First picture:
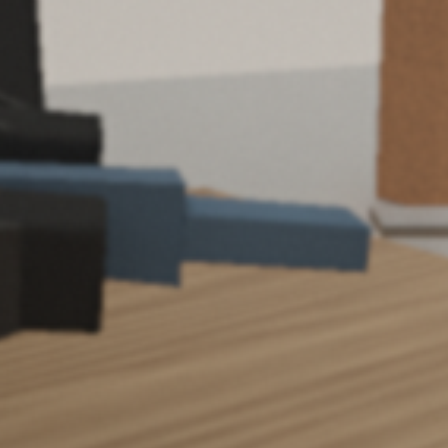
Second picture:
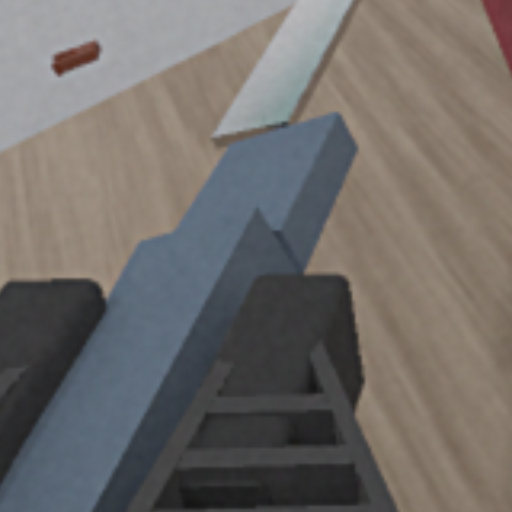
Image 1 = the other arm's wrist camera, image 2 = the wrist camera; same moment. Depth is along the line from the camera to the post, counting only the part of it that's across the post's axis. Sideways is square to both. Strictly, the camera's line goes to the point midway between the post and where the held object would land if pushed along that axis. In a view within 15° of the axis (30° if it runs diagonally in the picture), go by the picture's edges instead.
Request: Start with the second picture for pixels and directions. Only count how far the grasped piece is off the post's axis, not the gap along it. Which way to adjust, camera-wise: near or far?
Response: Far.

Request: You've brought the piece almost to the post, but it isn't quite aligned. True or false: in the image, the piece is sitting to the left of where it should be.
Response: False

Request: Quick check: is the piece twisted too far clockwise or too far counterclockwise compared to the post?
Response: counterclockwise

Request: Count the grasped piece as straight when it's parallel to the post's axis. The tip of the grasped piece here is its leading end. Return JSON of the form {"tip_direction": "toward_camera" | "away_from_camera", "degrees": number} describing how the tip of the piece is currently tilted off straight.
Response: {"tip_direction": "away_from_camera", "degrees": 6}

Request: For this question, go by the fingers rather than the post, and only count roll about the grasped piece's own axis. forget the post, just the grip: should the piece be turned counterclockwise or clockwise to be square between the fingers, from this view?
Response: clockwise
